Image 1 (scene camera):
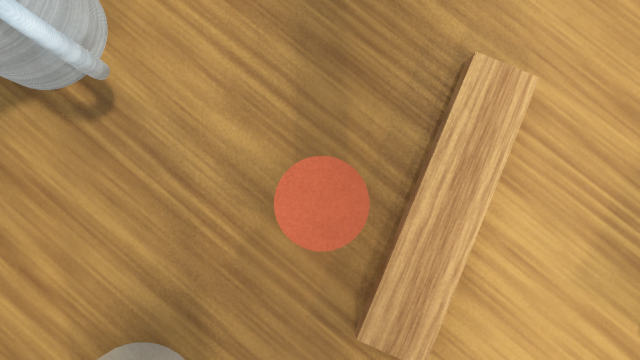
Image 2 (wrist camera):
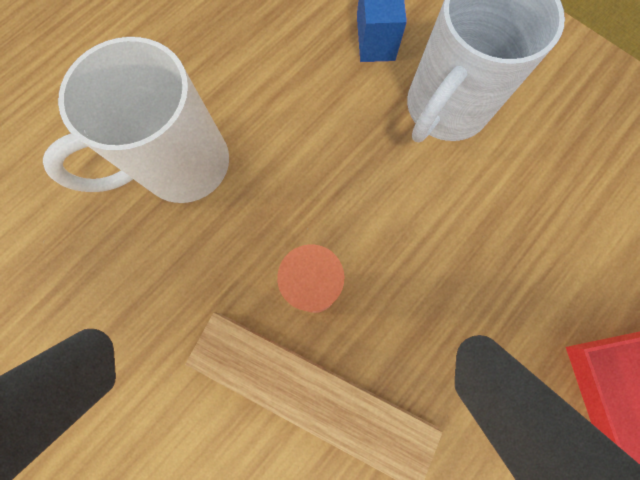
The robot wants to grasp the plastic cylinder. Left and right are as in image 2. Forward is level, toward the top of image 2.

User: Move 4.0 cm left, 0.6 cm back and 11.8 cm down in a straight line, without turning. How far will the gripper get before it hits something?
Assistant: All the way
